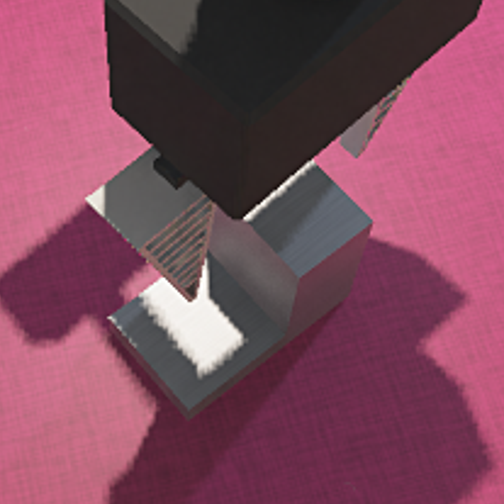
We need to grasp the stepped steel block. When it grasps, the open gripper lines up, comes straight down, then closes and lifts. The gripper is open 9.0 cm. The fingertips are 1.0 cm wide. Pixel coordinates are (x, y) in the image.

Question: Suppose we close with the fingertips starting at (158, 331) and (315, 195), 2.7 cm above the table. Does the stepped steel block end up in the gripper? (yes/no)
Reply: yes
